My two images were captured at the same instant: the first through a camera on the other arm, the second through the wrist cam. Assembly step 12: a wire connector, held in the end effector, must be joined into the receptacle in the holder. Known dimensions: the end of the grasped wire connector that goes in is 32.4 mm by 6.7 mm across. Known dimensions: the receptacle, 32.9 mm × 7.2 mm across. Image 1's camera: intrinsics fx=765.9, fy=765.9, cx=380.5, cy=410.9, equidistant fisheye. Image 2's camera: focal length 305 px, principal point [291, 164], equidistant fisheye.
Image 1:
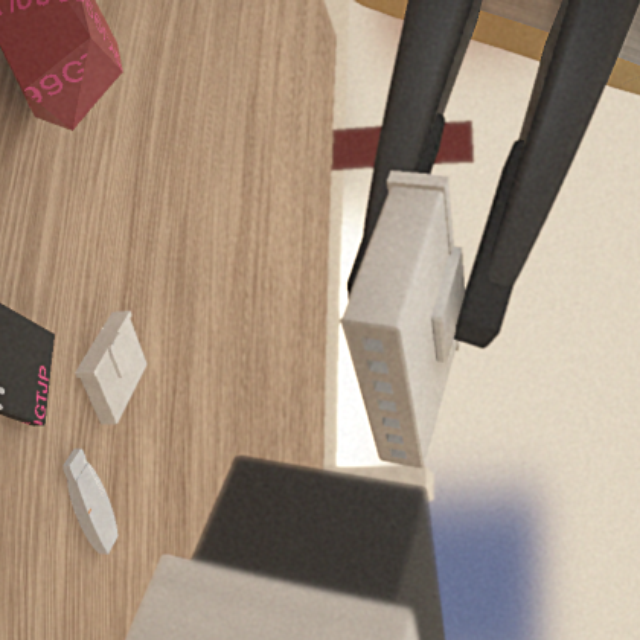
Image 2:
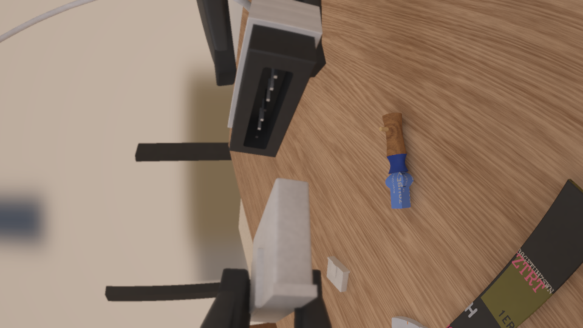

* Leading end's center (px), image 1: [386, 405]
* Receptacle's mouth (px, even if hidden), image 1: [365, 582]
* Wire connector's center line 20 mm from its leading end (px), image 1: [425, 282]
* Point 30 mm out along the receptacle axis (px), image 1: [434, 354]
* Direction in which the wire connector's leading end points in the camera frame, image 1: [-0.26, 0.84, -0.47]
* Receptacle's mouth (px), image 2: [264, 114]
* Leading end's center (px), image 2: [276, 215]
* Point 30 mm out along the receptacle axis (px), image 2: [257, 223]
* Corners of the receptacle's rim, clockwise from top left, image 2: [263, 66], [294, 72], [265, 149], [242, 146]
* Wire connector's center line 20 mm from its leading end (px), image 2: [274, 297]
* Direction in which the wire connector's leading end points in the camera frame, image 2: [0.00, -0.79, 0.61]
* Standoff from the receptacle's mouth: 25.7 mm
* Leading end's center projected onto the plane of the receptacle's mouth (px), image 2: [279, 130]
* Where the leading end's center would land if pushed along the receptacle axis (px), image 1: [324, 595]

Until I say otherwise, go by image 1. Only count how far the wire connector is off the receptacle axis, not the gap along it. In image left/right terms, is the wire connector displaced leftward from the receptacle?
Yes

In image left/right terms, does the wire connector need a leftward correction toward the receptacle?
No

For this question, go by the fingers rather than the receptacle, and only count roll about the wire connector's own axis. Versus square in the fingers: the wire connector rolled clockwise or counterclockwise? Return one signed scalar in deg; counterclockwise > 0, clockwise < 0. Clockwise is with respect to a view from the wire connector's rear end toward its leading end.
-16

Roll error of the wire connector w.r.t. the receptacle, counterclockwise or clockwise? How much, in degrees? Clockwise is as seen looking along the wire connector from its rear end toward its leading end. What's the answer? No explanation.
Counterclockwise, 1 degree

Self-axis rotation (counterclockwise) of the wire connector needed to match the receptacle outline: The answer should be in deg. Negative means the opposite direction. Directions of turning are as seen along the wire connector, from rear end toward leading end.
-1

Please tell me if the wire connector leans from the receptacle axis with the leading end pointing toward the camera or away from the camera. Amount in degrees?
Away, 6 degrees

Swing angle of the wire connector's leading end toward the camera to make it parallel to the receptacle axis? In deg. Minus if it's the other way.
+6

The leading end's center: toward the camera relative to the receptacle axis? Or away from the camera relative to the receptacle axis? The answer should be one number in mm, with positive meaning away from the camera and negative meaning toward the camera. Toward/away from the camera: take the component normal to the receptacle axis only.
+6.9

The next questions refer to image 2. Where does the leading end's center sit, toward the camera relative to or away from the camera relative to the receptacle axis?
Away
